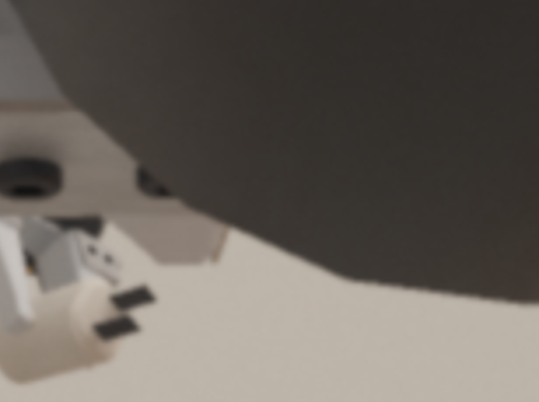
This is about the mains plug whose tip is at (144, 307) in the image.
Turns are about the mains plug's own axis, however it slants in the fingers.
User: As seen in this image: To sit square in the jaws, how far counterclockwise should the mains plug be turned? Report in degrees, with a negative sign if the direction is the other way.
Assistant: 25.8
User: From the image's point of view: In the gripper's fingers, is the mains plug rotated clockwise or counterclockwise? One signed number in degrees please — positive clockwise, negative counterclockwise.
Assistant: 25.8
